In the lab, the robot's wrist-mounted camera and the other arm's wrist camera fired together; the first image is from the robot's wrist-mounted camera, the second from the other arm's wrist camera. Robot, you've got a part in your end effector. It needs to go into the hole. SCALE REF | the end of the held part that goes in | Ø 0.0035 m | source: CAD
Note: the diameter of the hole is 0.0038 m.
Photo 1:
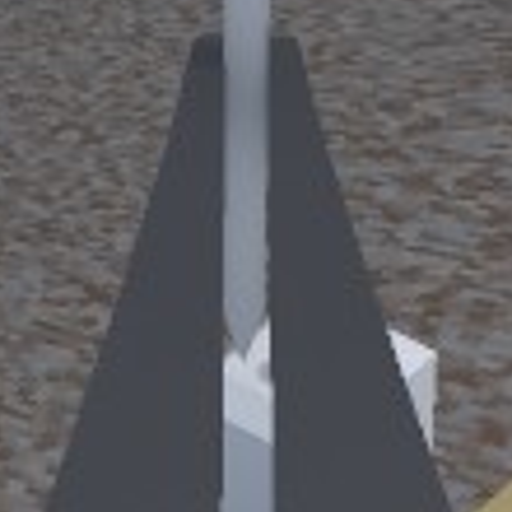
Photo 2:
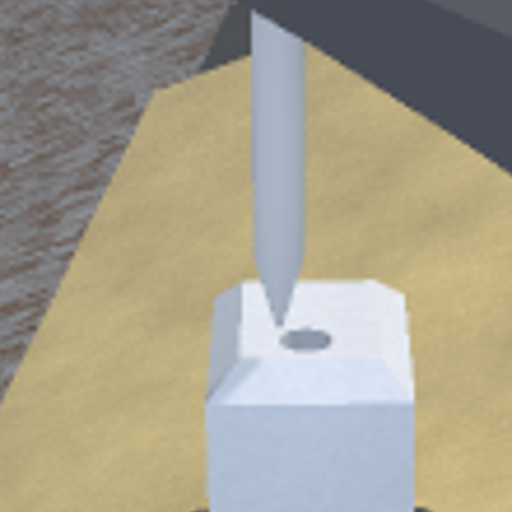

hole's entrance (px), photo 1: x=279, y=372
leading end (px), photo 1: x=243, y=358
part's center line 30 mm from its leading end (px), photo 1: x=245, y=59
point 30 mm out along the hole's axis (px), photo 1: x=281, y=78
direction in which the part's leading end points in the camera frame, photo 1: [0.00, 0.86, 0.51]
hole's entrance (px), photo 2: x=305, y=340
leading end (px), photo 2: x=279, y=325
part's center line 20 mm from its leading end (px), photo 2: x=277, y=47
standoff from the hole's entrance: 2.4 mm
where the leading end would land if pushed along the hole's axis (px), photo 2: x=279, y=356
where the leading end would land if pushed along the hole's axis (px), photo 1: x=243, y=379

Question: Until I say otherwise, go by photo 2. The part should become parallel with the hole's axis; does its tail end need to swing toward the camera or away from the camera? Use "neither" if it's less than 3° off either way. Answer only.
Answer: neither

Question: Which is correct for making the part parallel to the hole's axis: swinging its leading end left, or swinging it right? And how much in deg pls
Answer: 0°

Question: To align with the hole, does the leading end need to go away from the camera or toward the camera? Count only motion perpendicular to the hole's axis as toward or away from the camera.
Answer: away

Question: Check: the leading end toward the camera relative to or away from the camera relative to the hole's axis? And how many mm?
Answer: toward, 2.7 mm
